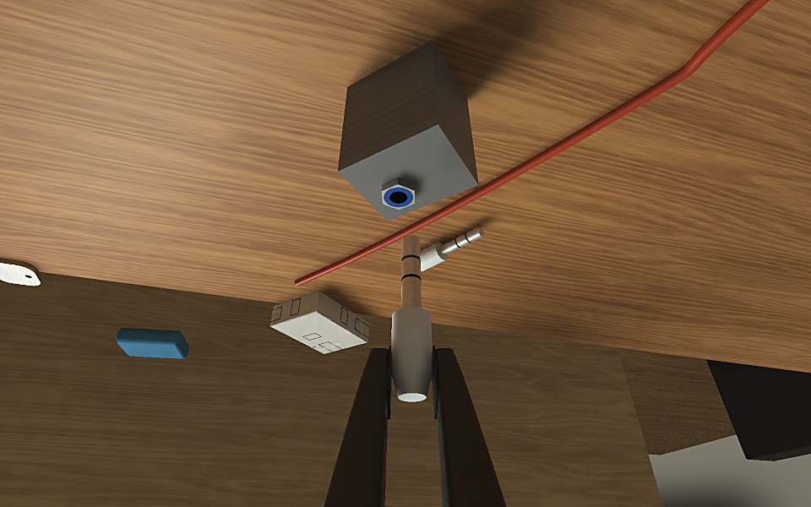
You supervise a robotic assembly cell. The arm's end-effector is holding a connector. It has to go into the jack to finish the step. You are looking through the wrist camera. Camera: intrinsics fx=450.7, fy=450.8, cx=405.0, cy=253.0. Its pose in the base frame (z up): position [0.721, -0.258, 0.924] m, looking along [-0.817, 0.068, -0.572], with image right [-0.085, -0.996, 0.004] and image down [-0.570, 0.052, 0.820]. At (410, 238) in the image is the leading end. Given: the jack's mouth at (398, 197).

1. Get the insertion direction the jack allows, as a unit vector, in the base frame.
[0.00, 0.00, -1.00]
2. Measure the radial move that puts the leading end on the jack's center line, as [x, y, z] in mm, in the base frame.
[0.1, 4.4, 0.0]
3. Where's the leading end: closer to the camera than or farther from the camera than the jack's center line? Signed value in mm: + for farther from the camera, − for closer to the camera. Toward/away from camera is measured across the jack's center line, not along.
-0.3
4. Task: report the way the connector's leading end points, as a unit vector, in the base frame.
[0.00, 0.00, -1.00]
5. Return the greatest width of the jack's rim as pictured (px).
18 px
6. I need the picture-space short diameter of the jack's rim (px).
12 px
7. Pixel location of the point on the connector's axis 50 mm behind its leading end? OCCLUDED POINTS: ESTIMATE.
(412, 379)
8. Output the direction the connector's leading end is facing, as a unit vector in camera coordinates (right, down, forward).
[0.00, -0.82, 0.57]
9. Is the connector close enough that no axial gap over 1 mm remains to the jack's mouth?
no
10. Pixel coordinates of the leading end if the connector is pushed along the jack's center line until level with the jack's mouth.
(410, 196)
